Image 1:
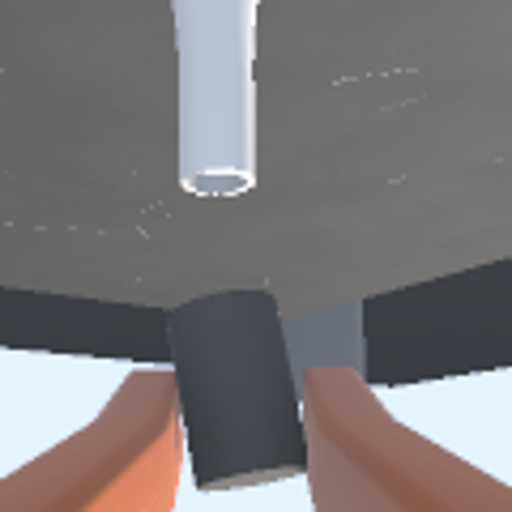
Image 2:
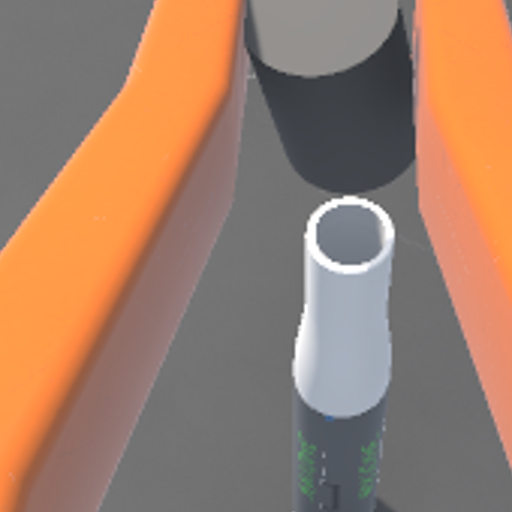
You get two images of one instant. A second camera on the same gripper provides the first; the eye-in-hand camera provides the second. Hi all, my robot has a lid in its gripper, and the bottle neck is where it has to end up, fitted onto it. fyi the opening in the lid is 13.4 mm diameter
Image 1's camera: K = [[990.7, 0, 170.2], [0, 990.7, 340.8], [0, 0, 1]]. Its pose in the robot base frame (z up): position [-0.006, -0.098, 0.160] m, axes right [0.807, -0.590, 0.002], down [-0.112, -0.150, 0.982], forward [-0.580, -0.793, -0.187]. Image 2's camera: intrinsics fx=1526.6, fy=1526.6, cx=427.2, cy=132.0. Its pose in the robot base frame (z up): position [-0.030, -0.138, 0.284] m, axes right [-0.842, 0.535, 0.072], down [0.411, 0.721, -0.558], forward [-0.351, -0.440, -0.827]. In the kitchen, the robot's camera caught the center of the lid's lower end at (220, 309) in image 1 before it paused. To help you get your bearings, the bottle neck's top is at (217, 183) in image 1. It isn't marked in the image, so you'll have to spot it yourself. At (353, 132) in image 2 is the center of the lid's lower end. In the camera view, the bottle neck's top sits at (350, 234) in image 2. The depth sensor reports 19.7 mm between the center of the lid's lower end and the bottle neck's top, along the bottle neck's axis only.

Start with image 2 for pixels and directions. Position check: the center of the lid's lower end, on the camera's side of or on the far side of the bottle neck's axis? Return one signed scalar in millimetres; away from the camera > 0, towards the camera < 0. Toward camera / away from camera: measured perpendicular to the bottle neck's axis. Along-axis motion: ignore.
3.3

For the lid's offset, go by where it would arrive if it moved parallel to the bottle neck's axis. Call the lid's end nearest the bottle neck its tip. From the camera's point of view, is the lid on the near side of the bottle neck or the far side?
The far side.

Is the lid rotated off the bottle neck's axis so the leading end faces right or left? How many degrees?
Right, 9.9°

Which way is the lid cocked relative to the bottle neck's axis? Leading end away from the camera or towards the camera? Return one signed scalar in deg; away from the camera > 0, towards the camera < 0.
4.2
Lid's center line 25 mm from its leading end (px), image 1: (250, 464)
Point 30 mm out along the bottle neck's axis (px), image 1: (219, 370)
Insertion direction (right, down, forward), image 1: [0.00, -0.98, 0.19]
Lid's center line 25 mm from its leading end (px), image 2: (321, 19)
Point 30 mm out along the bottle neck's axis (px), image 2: (358, 106)
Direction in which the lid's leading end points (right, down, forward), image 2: [0.10, 0.50, 0.86]
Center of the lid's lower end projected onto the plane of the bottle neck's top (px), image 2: (349, 213)
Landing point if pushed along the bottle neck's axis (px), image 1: (219, 190)
